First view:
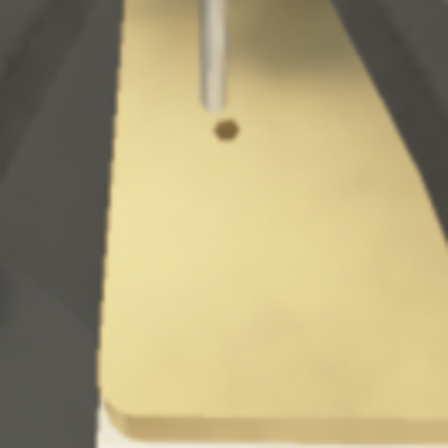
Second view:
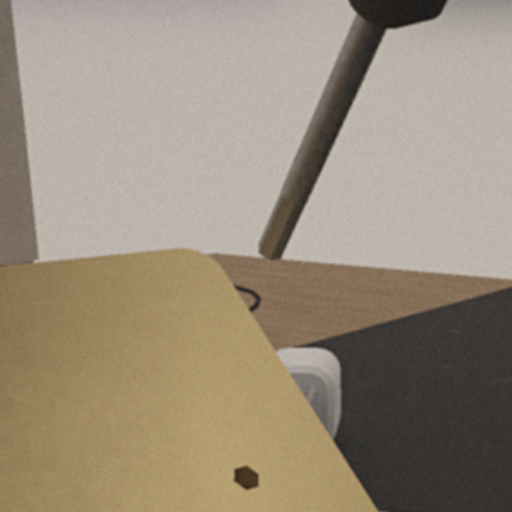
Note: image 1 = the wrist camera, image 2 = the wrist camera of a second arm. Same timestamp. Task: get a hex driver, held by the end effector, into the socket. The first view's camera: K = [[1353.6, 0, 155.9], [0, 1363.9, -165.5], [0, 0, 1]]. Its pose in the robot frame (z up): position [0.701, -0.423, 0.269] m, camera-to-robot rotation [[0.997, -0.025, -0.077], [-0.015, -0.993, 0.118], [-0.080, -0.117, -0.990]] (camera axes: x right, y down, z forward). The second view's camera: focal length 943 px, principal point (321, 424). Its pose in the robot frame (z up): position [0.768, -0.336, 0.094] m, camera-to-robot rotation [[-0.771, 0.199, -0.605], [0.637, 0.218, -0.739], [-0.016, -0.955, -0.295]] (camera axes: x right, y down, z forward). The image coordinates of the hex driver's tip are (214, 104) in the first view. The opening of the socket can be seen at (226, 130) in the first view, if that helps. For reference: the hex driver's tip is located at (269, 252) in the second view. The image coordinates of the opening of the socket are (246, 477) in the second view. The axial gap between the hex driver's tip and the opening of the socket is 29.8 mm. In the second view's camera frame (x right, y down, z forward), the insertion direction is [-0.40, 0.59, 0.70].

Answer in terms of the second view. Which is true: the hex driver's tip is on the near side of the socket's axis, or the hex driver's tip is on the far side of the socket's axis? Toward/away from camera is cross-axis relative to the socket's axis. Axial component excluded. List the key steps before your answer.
The second view: tip at (269, 252), socket at (246, 477)
The first view: tip at (214, 104), socket at (226, 130)
Let g be the gap along the axis, d the offset away from the second view's camera, and s the offset to the right in the second view
s ≈ -12.3 mm
In the second view it looks 26.8 mm out along the axis: 0.65 g + 0.76 d + 0.05 s = 26.8
In the first view it looks 3.4 mm out along the axis: 0.57 g - 0.48 d + 0.67 s = 3.4
Solving: g = 29.5 mm, d = 10.8 mm
Final answer: Far side
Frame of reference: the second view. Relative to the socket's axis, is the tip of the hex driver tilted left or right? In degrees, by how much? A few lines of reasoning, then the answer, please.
Tip at (269, 252)
30 mm back along its center line: (357, 54)
If it were straight, that would be at (367, 55)
The difference has a component of 8.6 px left
At about 9.26 px/mm, that's 8.6 / 9.26 = 0.9 mm
Its rear end leans asin(0.9 / 30) = 2° that way, so its tip points right
Final answer: Right, 2 deg
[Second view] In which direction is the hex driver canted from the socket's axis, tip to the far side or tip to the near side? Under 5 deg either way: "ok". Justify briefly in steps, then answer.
If it were straight, the hex driver would be seen about 53° from end-on
It's seen about 51° from end-on
Its rear end leans 53 - 51 = 2° to the near side, so its tip points to the far side
Final answer: ok
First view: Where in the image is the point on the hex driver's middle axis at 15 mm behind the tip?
(214, 36)
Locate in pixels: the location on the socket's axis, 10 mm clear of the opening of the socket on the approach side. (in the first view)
(224, 92)
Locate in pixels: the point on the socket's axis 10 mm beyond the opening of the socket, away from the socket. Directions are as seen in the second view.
(270, 438)
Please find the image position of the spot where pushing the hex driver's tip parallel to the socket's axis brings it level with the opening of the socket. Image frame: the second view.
(200, 391)
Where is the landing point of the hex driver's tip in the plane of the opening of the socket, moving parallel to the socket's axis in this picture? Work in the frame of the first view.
(222, 220)
